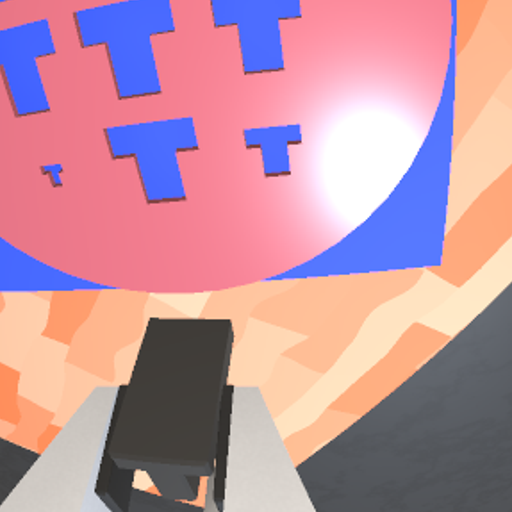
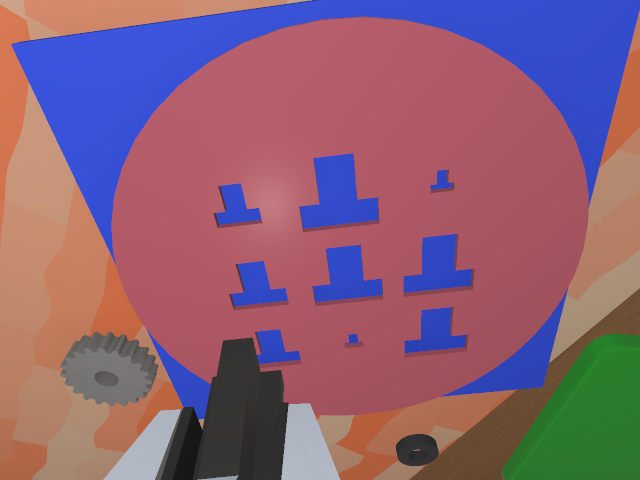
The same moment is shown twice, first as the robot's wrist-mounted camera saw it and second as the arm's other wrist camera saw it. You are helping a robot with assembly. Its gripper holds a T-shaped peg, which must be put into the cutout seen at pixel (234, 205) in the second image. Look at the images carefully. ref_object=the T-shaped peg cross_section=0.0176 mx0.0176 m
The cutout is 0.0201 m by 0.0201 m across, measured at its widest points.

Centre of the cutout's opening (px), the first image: (274, 152)
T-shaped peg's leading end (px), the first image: (197, 343)
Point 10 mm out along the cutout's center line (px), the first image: (274, 165)
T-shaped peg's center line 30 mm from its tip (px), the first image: (171, 463)
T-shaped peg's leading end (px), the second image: (244, 361)
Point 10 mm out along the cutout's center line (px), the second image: (231, 217)
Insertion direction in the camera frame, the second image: [-0.02, -0.54, 0.84]
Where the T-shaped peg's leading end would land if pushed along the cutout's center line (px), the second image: (270, 201)
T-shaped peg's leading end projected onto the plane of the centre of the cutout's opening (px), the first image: (231, 156)
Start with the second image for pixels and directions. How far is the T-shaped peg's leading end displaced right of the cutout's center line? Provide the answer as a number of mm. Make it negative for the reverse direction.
14
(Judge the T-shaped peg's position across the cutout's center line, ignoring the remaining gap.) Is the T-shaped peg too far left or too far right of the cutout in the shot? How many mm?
Right, 14 mm
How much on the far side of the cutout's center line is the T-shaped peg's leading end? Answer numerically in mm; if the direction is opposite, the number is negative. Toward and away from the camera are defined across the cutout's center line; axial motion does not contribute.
-6
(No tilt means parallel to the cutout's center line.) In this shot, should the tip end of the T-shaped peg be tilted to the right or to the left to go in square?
It should be tilted to the right.
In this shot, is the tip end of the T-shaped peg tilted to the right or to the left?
It's tilted to the left.
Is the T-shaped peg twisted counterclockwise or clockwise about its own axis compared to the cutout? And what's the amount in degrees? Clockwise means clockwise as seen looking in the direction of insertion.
Clockwise, 2°
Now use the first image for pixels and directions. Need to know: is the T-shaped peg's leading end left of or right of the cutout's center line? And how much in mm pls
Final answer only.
Left, 15 mm
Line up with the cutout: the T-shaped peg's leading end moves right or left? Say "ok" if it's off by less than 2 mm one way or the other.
Right
